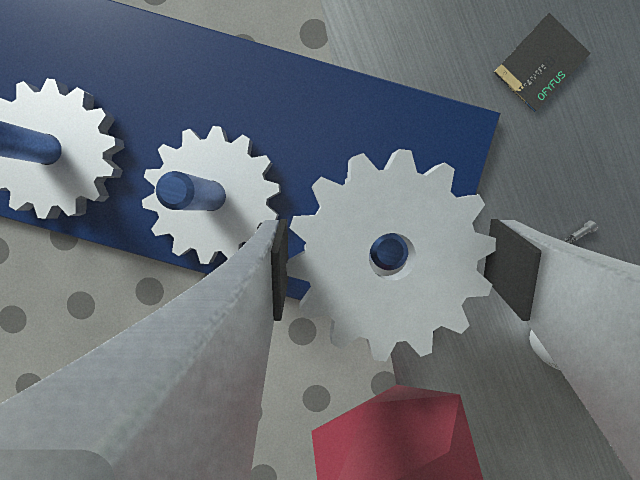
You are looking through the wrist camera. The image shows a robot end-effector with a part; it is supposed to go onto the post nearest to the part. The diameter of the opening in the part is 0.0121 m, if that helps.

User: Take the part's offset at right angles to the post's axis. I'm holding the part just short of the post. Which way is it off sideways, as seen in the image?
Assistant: Left.

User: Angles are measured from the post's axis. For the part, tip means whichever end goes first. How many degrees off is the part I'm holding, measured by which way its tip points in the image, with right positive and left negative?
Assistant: -3°

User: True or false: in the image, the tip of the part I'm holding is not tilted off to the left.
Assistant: False
